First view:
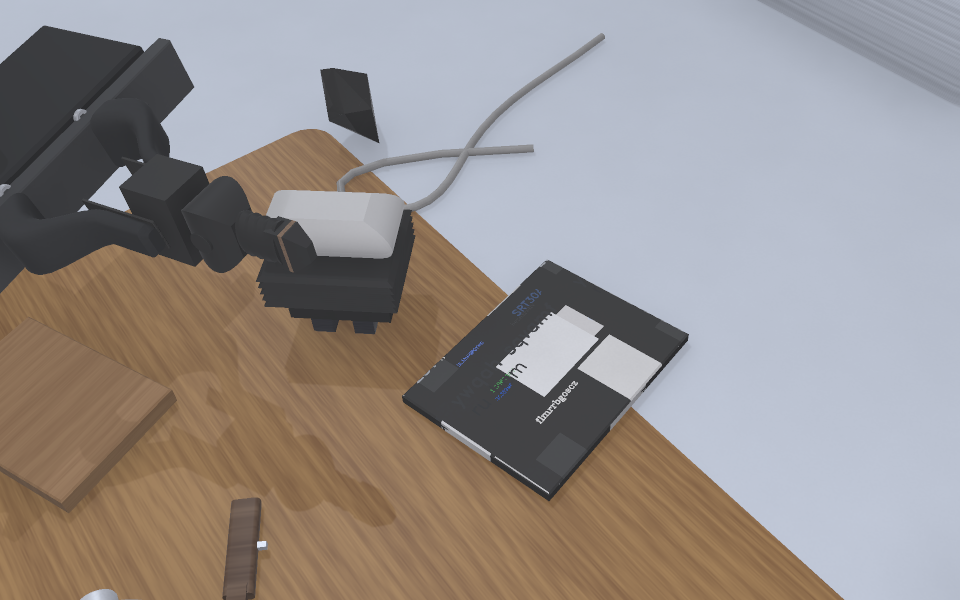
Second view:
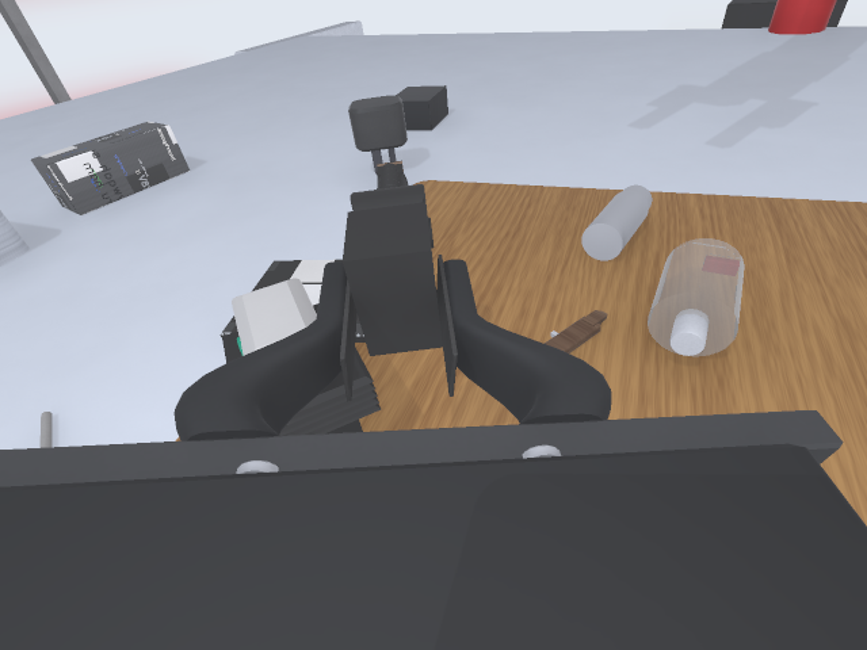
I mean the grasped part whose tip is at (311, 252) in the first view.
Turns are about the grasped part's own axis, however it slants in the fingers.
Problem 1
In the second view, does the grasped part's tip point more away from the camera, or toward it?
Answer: Away

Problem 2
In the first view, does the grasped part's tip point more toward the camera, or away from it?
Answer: Toward

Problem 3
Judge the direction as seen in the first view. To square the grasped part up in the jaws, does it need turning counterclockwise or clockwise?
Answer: Counterclockwise
